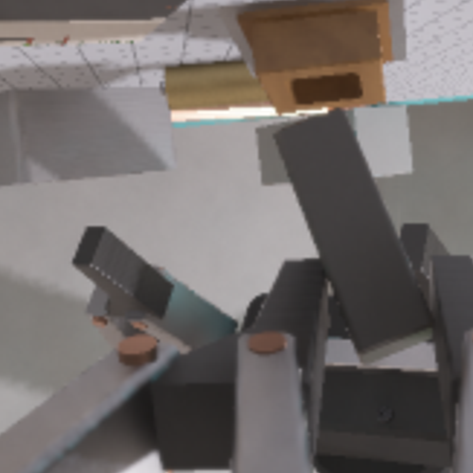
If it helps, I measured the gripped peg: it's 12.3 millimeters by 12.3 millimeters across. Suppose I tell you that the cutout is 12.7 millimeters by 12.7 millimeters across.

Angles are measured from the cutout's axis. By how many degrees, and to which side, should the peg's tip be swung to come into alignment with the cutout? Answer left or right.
16 degrees, right
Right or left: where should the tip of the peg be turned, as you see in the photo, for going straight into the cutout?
right
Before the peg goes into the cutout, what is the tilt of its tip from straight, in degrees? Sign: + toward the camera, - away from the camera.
-7°
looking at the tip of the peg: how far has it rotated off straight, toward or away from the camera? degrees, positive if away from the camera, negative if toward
+7°
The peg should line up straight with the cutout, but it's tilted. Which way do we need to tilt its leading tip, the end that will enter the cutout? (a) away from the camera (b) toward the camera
b
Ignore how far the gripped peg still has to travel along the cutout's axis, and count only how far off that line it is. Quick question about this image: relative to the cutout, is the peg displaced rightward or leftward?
It's displaced leftward.
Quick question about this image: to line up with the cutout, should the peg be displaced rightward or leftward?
It should be displaced rightward.
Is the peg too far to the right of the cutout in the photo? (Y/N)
N
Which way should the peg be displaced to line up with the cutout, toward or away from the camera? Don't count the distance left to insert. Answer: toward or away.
away
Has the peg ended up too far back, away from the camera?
No
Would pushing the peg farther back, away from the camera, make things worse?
No
